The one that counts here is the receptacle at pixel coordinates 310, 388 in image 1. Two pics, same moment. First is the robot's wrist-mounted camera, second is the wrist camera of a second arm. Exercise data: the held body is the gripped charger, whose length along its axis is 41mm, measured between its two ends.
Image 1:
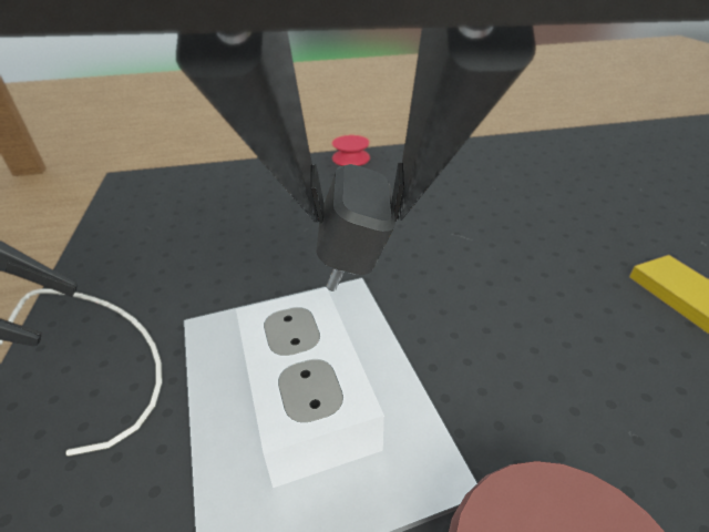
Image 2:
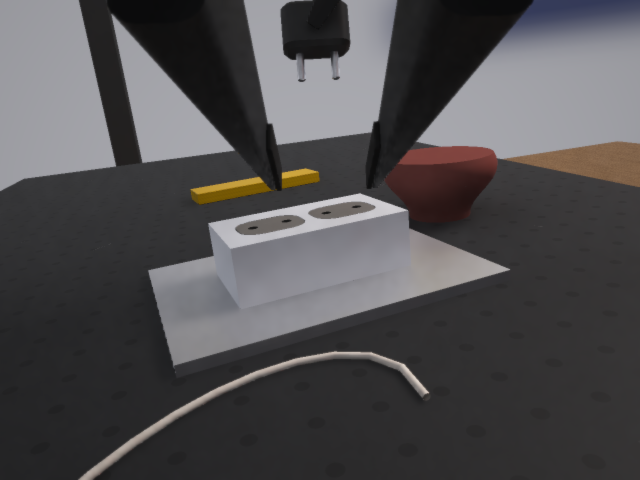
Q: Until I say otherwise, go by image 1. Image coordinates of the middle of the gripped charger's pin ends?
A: [332, 272]
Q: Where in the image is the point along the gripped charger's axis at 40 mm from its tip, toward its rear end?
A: [366, 192]
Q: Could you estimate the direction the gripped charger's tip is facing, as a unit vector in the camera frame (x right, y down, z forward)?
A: [-0.33, 0.71, 0.62]
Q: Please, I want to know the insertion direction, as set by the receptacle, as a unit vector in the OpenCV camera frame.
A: [0.02, 0.78, 0.62]
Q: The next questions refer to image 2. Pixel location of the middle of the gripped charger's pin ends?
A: [319, 79]
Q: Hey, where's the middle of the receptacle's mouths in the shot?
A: [341, 209]
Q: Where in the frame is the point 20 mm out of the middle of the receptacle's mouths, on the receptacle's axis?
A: [338, 174]
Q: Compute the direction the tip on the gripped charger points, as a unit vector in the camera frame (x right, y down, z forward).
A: [0.08, 1.00, -0.06]
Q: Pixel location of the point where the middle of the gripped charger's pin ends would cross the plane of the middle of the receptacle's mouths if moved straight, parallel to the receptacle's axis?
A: [331, 204]
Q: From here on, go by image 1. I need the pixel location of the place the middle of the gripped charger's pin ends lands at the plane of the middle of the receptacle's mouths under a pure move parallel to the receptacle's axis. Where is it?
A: [339, 380]
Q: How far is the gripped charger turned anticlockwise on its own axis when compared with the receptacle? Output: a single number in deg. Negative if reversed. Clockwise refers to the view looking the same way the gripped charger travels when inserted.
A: -18.7
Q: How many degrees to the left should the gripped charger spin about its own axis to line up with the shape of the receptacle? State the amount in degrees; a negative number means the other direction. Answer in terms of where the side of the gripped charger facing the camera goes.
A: -18.7
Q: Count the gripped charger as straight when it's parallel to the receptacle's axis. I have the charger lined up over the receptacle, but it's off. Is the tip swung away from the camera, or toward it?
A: Away from the camera.
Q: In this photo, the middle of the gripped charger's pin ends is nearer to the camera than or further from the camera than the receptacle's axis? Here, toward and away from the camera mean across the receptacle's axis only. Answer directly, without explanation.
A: Further
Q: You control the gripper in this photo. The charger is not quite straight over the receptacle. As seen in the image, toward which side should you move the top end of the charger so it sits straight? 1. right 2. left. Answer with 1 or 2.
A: 2
